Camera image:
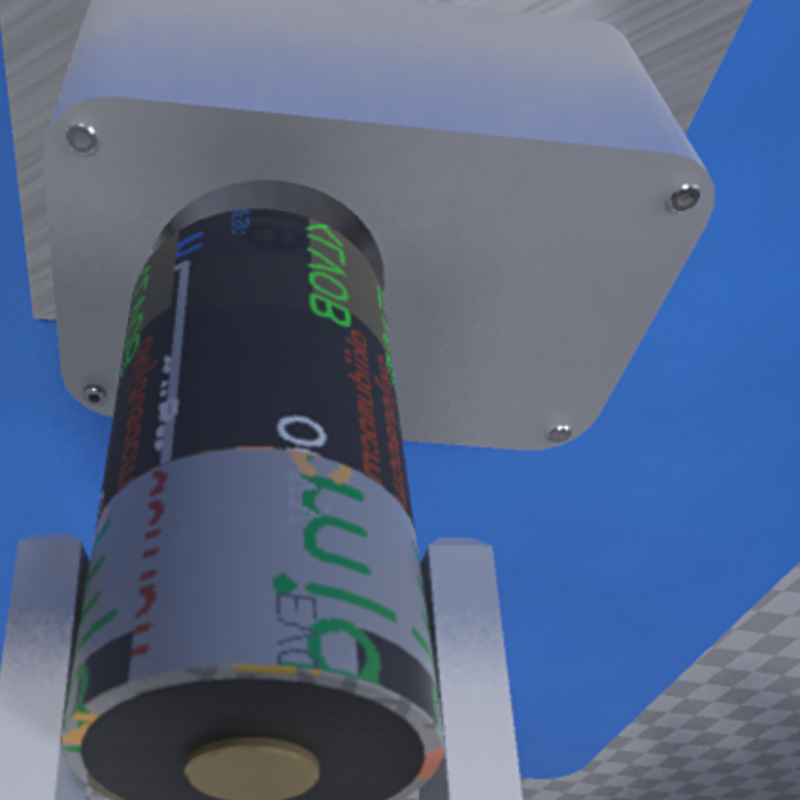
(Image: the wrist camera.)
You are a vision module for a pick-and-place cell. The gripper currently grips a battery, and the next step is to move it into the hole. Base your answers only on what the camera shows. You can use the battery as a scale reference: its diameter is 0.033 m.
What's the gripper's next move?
Shift the battery 1 mm right and 8 mm farther from the camera. Then push it straight in.
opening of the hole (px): [264, 290]
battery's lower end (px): [257, 319]
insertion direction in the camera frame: [0.02, -0.77, 0.64]
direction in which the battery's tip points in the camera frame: [0.02, -0.77, 0.64]

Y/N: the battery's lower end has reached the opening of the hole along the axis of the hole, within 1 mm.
no
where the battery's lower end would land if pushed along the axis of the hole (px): [257, 243]
